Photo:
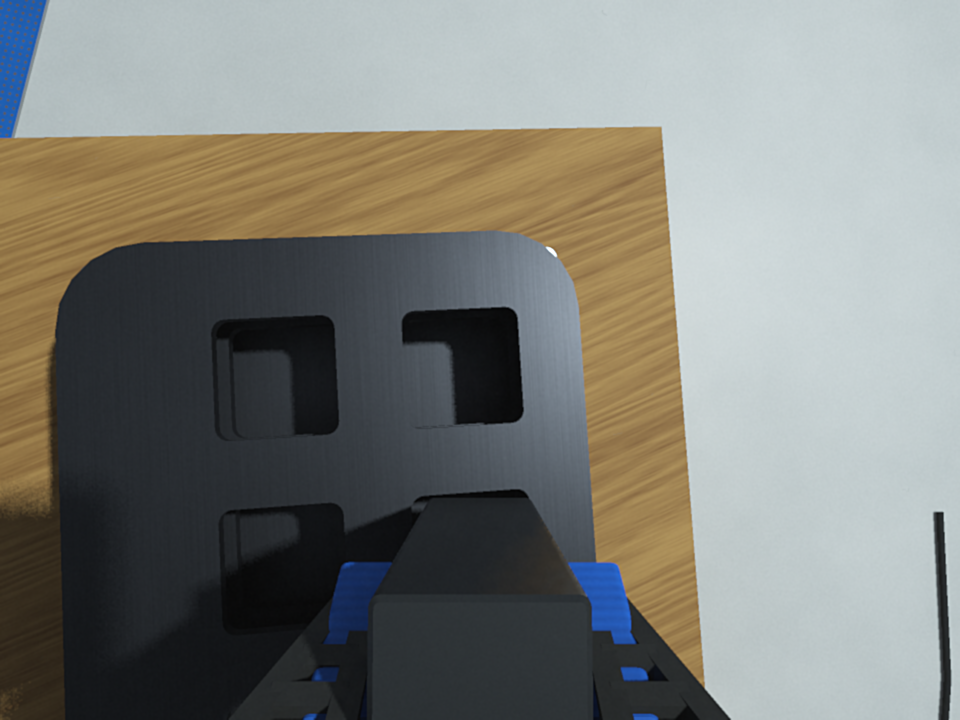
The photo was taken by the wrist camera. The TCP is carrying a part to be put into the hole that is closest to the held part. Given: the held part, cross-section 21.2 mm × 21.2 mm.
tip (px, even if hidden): (480, 551)
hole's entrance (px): (473, 552)
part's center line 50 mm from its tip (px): (480, 619)
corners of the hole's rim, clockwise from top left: (410, 496), (528, 487), (536, 607), (417, 618)
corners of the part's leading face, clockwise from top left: (430, 500), (529, 500), (530, 602), (429, 602)
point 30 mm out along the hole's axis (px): (493, 586)
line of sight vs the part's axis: 10°
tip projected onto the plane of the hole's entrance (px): (479, 550)
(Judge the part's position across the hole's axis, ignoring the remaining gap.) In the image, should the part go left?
Yes
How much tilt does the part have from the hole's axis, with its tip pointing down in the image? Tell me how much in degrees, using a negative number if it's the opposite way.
0
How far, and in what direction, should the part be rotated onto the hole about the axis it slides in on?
4 degrees counterclockwise
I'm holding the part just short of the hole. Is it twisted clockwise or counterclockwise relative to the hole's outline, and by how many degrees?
Clockwise, 4 degrees.
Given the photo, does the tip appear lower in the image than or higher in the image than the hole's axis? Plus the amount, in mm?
0 mm
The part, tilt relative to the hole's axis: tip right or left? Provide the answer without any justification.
right
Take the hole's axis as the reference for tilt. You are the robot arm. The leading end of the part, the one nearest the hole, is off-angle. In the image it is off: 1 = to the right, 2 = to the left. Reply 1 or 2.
1
